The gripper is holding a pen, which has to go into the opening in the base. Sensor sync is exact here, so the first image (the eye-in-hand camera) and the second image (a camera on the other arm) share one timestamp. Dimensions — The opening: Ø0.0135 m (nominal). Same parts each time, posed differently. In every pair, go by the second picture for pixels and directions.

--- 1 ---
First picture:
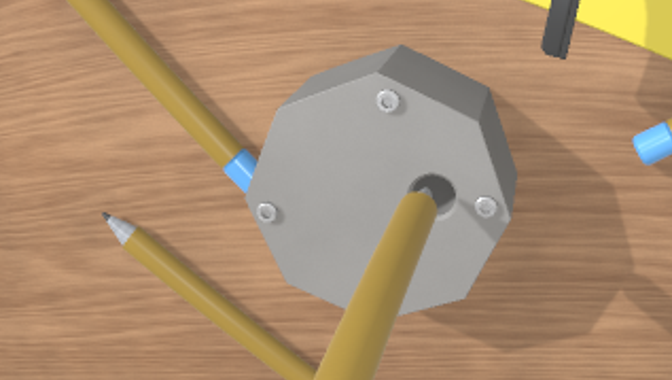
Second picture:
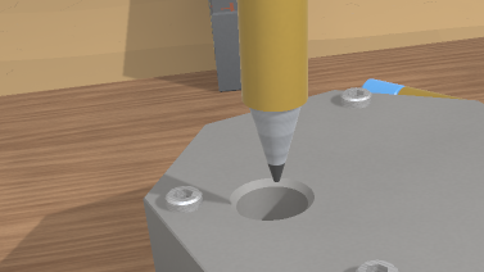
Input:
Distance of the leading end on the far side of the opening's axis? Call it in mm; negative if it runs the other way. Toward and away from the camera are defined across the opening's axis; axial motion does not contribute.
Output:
-5.9
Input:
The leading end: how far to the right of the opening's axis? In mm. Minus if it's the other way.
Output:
1.1
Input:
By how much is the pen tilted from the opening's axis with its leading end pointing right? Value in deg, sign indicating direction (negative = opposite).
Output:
-2
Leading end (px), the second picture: (276, 180)

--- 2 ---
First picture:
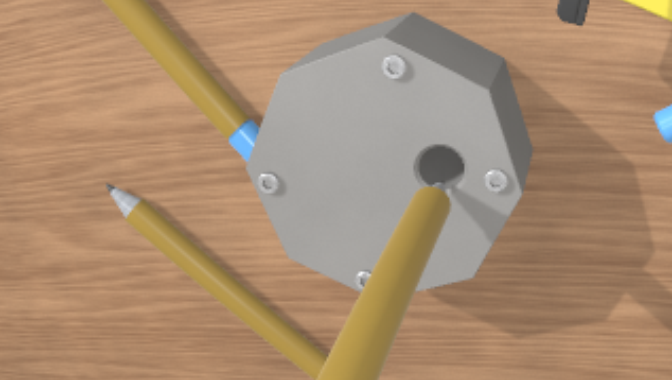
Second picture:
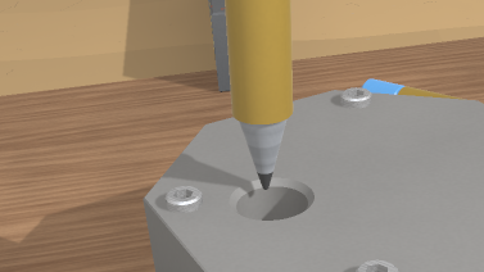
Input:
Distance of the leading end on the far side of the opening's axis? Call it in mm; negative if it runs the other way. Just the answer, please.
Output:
3.7
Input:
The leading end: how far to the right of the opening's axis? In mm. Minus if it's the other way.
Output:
-1.0
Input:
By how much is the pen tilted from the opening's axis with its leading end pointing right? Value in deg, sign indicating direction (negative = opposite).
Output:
-1
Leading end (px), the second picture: (265, 188)

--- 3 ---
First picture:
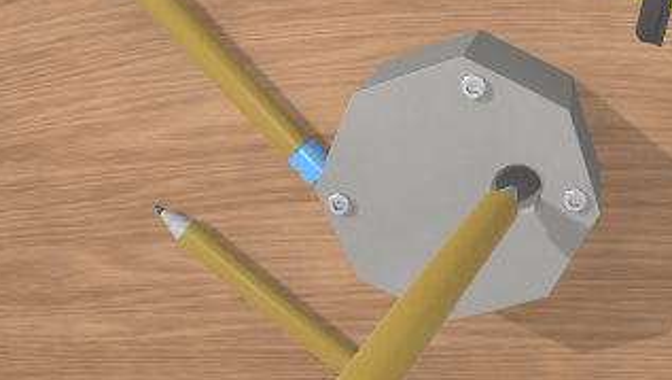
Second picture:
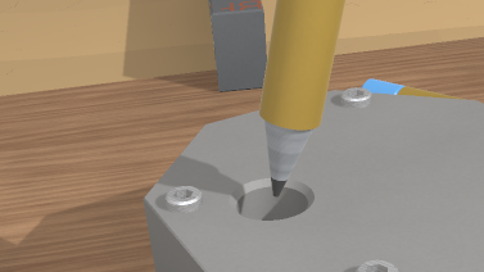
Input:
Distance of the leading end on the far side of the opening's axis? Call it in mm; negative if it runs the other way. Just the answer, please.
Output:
-1.6
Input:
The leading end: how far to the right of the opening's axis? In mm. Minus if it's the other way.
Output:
0.8
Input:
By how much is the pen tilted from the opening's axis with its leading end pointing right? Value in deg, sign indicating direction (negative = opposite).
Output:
-13
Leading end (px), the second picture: (275, 195)

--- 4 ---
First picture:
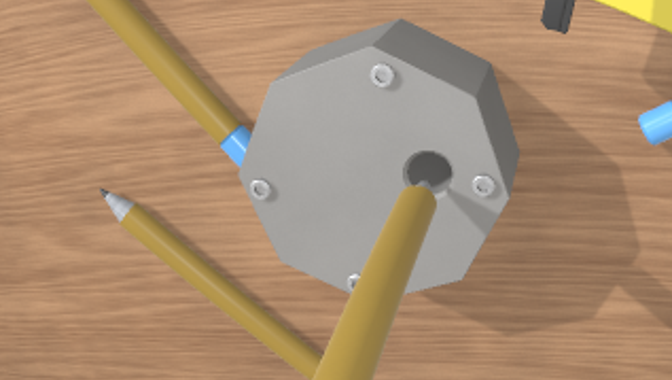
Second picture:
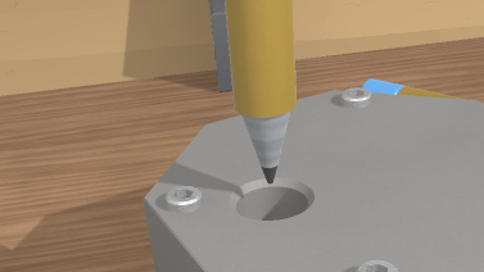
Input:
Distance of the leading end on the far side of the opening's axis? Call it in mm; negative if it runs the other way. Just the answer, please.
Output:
0.4
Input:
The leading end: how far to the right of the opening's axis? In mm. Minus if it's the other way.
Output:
-0.1
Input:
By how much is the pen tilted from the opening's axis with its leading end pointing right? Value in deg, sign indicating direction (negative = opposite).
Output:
0
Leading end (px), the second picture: (270, 182)

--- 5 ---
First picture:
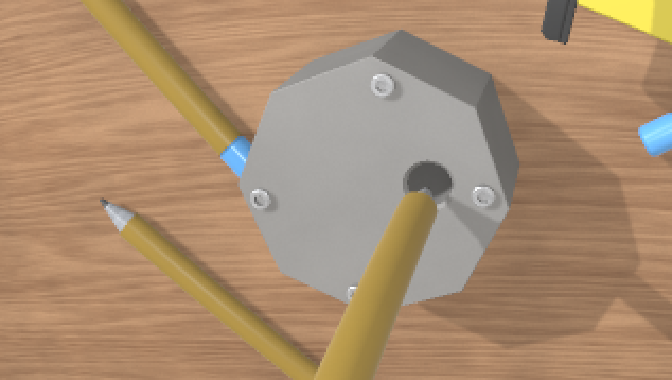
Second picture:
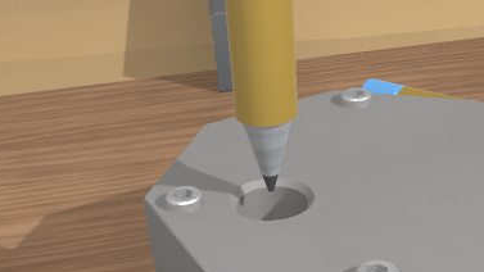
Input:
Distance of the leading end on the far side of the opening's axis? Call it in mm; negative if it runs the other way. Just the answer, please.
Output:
0.0
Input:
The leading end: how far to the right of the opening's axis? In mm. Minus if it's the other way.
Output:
0.0
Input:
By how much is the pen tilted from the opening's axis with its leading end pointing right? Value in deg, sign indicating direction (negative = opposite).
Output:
0
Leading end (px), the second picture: (271, 190)

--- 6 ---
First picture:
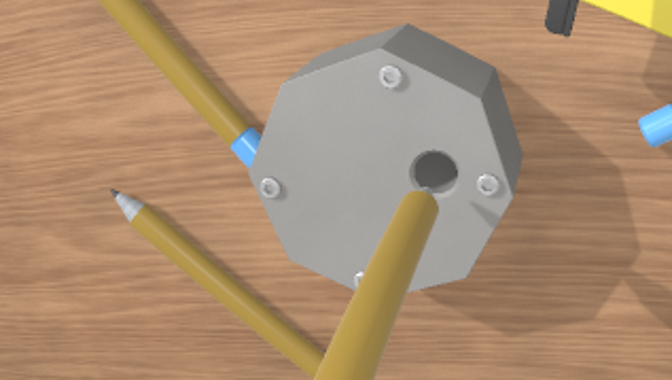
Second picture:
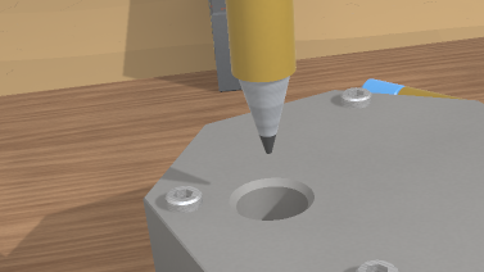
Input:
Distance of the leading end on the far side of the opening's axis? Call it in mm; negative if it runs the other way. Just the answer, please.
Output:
-0.1
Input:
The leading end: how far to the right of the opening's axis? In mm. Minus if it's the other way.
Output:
0.0
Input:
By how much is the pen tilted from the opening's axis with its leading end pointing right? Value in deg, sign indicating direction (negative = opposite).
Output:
0
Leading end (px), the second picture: (268, 152)
